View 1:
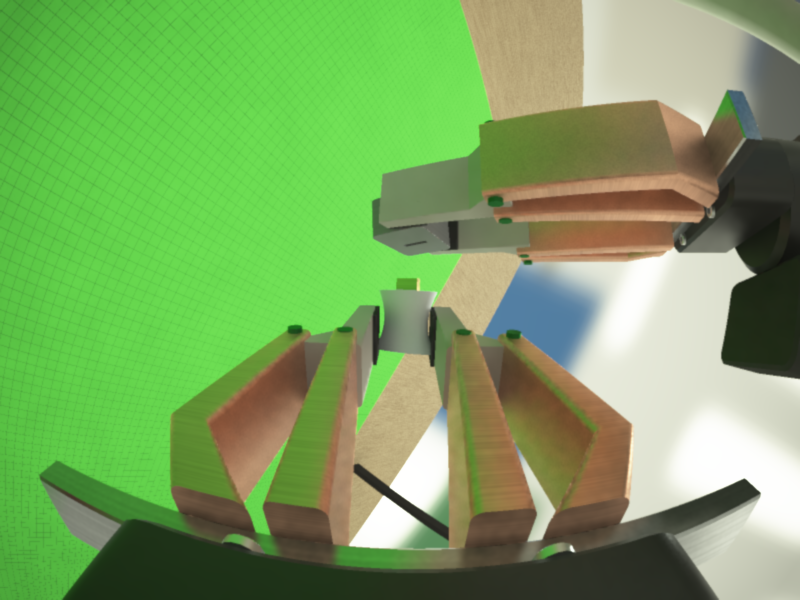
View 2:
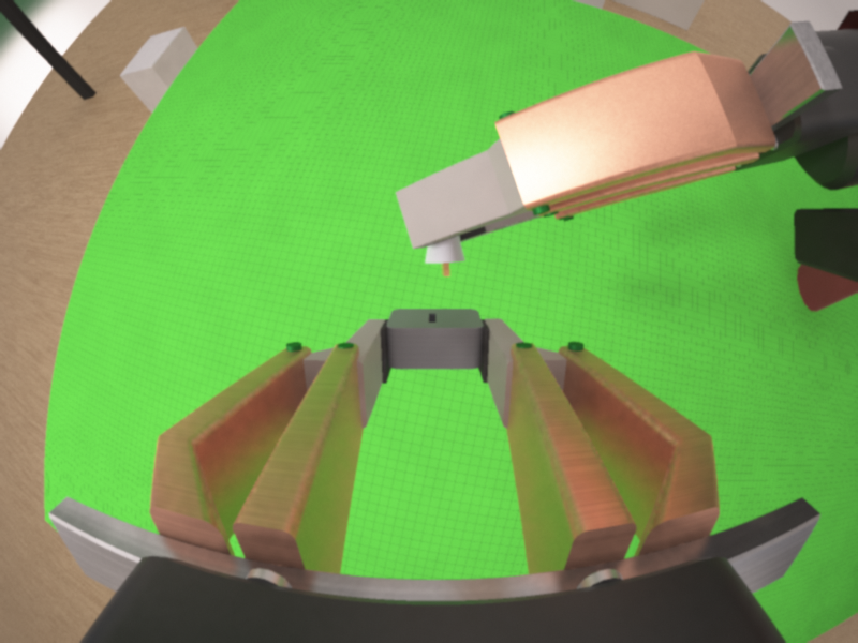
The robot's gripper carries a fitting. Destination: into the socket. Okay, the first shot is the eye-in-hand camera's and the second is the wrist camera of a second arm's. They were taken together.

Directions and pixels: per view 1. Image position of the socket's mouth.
x=415, y=243
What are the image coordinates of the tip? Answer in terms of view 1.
x=408, y=278
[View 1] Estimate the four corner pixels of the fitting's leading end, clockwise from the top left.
x=397, y=278, x=416, y=278, x=419, y=278, x=399, y=278
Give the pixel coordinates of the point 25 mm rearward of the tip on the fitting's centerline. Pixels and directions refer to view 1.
x=404, y=340
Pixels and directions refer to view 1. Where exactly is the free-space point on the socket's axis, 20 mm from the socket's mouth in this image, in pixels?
x=418, y=289
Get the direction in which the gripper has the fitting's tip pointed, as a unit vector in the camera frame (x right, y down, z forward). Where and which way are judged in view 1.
[0.06, -1.00, 0.04]
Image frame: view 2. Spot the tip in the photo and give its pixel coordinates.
x=445, y=275
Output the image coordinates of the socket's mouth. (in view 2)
x=432, y=317
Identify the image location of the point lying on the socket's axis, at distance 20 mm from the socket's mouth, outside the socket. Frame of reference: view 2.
x=432, y=265
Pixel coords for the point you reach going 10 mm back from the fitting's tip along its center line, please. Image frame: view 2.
x=444, y=248
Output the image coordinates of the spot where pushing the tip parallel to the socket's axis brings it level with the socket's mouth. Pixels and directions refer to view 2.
x=445, y=316
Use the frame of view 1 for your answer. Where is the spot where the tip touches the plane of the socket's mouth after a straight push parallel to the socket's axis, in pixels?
x=406, y=241
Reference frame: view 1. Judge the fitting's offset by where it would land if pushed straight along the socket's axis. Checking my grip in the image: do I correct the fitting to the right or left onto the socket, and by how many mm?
Right, 4 mm
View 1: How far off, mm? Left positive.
4 mm
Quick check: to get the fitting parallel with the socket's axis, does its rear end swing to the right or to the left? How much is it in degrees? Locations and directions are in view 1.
right, 7°
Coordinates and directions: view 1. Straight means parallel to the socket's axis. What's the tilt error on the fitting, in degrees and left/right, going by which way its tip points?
7° right
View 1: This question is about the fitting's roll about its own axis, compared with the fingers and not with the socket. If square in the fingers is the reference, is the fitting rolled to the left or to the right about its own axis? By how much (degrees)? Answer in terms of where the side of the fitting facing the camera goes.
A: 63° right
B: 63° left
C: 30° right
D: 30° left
D
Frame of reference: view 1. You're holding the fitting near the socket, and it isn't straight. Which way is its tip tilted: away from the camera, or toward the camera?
toward
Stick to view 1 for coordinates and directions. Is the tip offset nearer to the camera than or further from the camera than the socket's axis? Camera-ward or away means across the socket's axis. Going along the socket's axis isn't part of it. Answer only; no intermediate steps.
nearer
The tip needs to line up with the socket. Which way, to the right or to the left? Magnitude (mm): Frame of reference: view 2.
left, 5 mm
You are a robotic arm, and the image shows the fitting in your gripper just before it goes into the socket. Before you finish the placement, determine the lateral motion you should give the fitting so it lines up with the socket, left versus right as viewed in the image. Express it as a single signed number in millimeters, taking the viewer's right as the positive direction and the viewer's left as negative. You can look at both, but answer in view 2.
-5 mm
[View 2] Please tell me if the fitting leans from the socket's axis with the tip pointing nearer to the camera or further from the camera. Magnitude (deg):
nearer, 9°
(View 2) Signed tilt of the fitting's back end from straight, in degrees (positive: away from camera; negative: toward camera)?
+9°
